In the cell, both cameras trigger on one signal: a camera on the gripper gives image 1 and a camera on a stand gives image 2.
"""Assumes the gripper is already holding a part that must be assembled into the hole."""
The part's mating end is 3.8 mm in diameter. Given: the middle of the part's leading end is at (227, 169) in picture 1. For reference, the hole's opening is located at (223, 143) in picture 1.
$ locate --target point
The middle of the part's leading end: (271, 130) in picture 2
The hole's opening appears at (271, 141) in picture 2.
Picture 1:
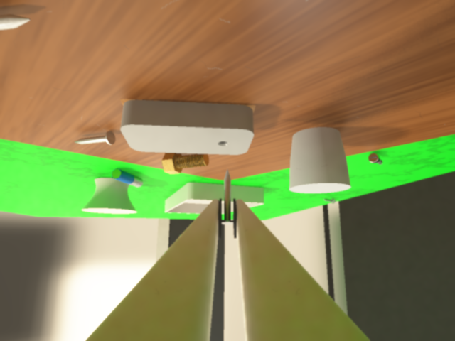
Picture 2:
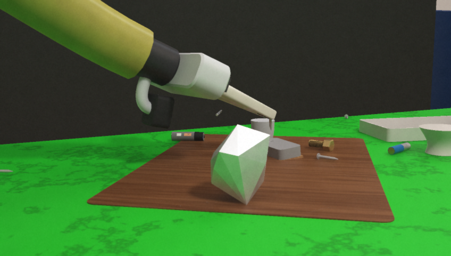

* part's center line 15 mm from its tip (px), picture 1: (227, 197)
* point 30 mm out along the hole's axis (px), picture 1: (223, 197)
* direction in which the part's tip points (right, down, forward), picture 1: [0.00, -0.95, 0.31]
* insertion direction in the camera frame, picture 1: [0.00, -0.95, 0.31]
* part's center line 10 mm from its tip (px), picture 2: (270, 123)
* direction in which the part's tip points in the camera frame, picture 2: [0.09, 0.98, 0.19]
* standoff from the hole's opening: 14.0 mm
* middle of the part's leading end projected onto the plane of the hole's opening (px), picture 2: (271, 140)
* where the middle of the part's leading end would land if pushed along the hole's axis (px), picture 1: (227, 145)
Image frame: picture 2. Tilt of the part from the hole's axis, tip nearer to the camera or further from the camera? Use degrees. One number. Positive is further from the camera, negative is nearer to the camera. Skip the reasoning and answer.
0
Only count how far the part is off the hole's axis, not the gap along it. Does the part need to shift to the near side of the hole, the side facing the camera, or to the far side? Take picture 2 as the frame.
near
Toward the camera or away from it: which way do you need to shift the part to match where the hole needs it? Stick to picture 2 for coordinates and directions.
Toward
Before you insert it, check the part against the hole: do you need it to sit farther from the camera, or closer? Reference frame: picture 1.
Closer
